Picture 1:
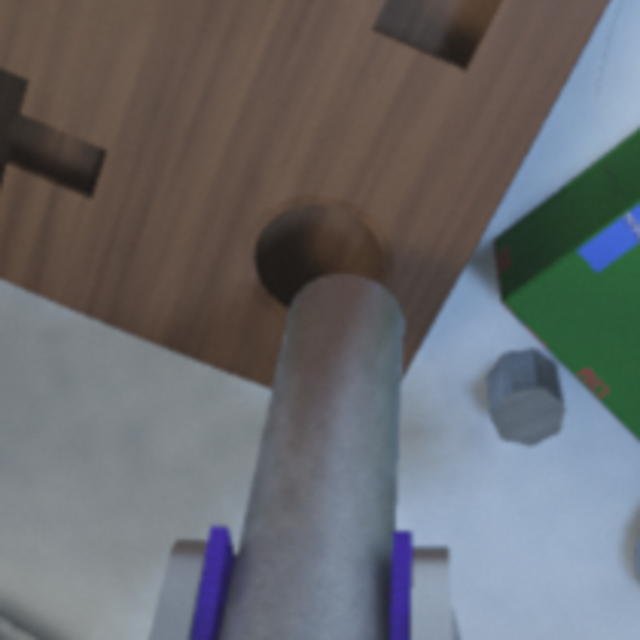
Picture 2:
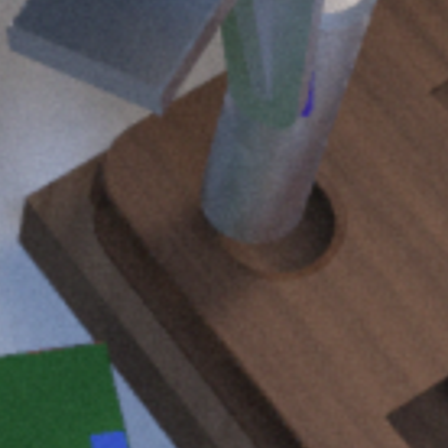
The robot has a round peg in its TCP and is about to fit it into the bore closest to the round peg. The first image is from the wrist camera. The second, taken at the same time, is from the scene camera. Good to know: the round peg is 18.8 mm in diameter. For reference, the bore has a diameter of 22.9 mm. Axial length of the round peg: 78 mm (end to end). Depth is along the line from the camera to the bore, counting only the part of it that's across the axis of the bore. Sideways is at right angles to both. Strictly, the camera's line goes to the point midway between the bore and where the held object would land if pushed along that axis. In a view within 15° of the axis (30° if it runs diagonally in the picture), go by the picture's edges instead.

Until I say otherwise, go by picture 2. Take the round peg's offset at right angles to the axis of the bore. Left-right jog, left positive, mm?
-5 mm
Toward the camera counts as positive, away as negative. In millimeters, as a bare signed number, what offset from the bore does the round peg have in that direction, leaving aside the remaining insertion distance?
5
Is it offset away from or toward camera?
Toward
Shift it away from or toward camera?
Away
